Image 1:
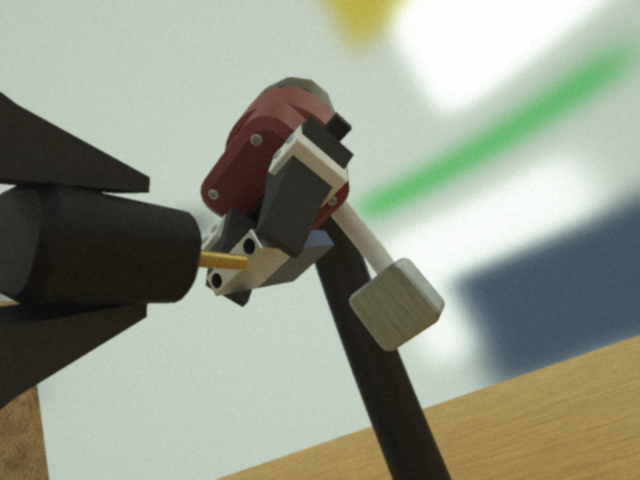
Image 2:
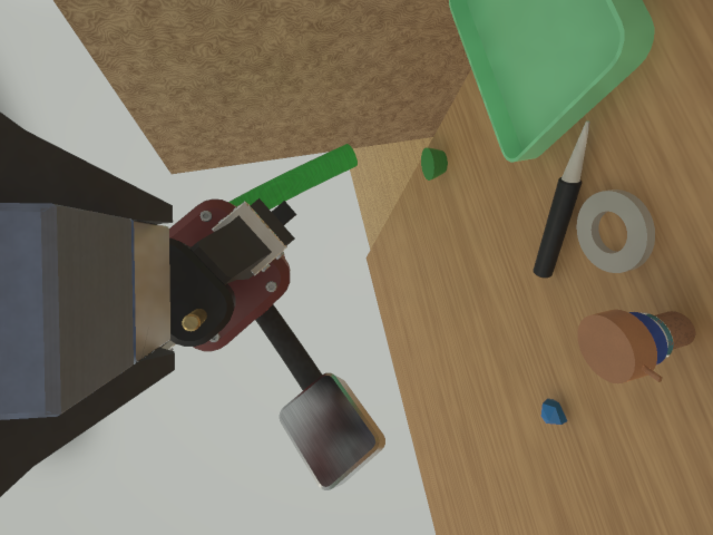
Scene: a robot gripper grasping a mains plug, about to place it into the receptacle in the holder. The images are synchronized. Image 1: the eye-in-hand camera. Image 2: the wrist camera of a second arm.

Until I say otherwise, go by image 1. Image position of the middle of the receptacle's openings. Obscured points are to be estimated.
(232, 264)

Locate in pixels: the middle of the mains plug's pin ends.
(221, 259)

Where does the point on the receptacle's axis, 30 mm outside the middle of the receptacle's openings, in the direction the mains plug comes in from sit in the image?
(141, 273)

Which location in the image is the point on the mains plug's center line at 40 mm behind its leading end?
(68, 244)

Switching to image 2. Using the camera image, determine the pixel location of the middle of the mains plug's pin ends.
(164, 295)

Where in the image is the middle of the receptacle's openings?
(152, 283)

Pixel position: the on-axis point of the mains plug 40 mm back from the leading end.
(187, 290)

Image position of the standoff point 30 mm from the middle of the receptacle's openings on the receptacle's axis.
(188, 275)

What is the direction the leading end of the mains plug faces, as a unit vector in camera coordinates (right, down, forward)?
[0.28, -0.04, -0.96]

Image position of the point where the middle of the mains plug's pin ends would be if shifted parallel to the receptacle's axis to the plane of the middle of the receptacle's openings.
(153, 298)

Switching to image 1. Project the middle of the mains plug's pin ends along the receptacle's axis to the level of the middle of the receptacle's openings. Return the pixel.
(238, 258)

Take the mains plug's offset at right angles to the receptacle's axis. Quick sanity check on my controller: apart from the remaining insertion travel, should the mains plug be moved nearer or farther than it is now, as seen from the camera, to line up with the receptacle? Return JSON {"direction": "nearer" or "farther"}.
{"direction": "farther"}

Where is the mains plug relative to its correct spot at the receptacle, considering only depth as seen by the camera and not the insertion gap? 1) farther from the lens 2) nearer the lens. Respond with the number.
2

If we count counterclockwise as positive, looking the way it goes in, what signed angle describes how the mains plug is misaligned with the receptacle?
-41°

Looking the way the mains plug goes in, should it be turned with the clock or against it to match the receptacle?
Against it

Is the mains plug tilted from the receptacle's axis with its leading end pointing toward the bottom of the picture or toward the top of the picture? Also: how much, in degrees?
down, 8°

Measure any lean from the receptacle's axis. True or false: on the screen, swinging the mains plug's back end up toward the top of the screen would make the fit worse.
True

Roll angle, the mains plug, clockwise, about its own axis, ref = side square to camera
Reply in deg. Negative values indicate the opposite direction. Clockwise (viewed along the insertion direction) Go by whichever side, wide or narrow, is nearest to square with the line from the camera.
2

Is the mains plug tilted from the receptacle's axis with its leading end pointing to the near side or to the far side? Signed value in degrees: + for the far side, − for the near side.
-1

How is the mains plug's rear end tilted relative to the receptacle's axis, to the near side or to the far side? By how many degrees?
far side, 1°

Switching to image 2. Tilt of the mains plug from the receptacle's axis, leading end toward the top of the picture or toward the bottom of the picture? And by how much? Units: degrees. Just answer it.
up, 1°
